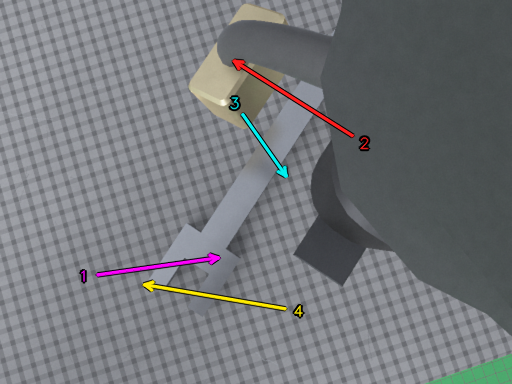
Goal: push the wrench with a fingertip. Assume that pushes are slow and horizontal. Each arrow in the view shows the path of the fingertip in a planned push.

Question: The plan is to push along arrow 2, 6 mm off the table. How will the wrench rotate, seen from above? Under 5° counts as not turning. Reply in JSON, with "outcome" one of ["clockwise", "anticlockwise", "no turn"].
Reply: {"outcome": "anticlockwise"}
